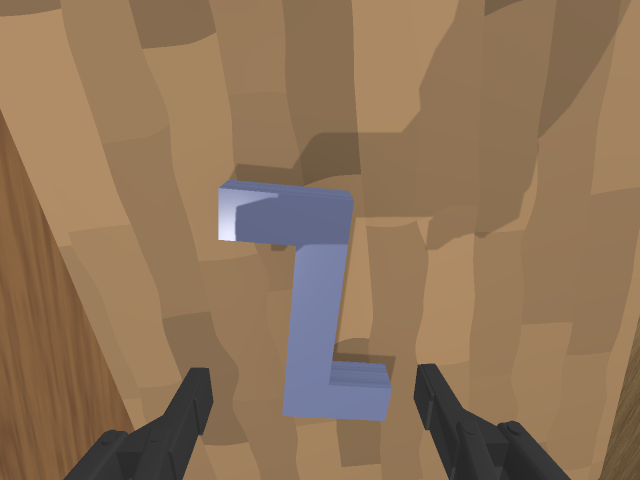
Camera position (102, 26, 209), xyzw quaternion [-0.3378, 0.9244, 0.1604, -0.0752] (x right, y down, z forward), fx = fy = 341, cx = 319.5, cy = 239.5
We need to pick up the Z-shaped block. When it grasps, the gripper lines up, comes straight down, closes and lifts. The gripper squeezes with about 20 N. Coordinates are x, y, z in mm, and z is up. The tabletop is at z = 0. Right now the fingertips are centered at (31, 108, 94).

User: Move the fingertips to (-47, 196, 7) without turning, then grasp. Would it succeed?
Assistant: No.

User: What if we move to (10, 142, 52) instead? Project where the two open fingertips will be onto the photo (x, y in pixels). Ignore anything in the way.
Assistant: (226, 385) and (376, 382)

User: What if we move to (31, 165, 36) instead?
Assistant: (183, 372) and (323, 370)
